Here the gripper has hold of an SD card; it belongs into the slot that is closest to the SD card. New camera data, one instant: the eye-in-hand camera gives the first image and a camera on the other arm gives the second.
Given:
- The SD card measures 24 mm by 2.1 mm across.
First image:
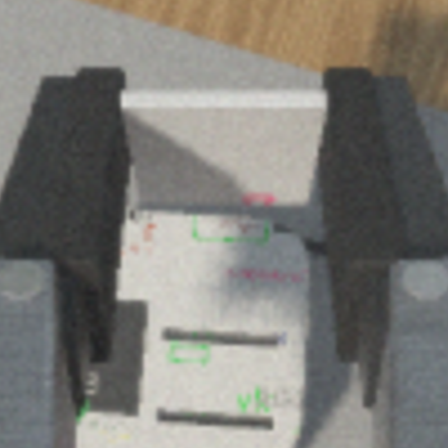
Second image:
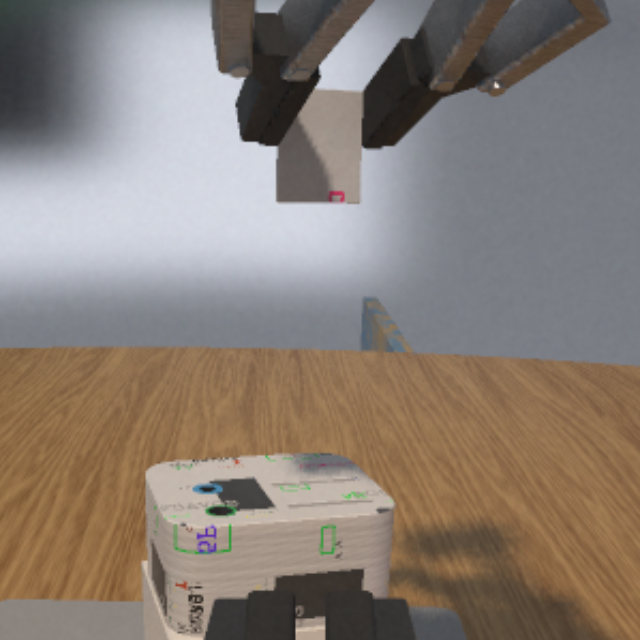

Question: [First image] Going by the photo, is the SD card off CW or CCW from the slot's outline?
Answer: It's off 4° CCW.

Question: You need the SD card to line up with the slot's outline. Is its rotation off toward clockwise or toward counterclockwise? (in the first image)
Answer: It's off toward counterclockwise.

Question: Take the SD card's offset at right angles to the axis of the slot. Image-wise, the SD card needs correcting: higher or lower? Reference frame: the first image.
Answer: Lower
